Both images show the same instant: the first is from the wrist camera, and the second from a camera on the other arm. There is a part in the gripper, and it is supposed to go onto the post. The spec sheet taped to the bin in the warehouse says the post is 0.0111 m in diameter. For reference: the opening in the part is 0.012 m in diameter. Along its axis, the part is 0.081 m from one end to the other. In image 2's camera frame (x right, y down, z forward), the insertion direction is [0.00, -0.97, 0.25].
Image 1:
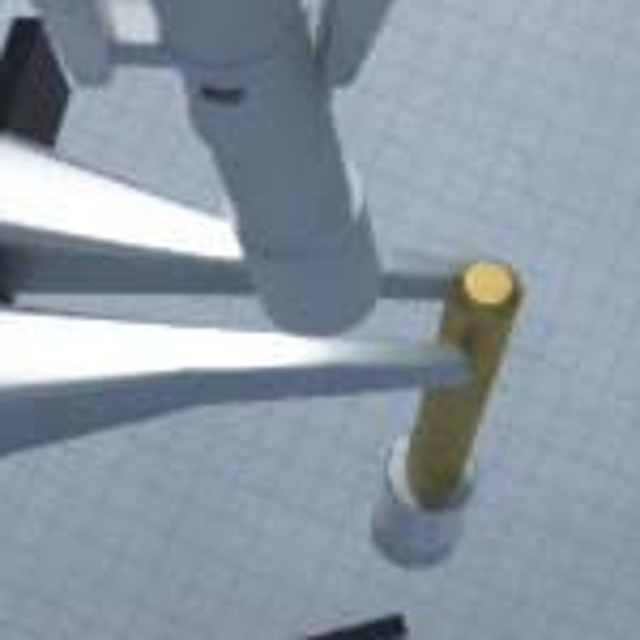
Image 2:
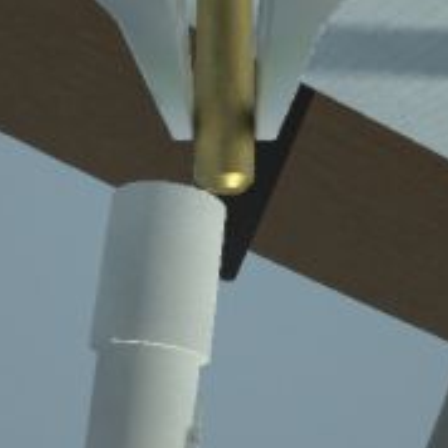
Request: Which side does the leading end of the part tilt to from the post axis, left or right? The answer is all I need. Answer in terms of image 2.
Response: Right
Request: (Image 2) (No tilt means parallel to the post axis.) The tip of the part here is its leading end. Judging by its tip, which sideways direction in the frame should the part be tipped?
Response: Left
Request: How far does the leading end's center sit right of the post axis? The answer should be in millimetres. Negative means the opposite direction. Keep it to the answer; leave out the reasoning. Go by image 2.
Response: -9
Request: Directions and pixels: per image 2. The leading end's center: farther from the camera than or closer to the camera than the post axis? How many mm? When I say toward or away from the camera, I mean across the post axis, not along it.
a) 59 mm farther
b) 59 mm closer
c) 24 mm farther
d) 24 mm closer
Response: d
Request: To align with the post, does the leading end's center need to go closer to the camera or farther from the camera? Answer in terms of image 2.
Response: Farther
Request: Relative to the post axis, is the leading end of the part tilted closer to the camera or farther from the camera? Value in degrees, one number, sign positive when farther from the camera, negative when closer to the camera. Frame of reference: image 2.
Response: 10.2
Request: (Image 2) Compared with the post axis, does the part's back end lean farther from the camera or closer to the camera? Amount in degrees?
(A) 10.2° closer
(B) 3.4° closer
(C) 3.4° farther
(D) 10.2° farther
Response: A
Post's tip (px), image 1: (487, 282)
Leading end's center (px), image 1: (320, 283)
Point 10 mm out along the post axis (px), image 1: (498, 246)
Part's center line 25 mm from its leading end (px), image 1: (291, 195)
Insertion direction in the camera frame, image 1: [-0.02, 0.60, 0.80]
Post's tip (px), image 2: (224, 190)
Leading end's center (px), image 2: (168, 203)
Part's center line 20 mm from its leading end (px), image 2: (152, 328)
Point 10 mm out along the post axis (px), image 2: (224, 244)
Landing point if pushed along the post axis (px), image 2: (169, 159)
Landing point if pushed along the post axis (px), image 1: (317, 307)
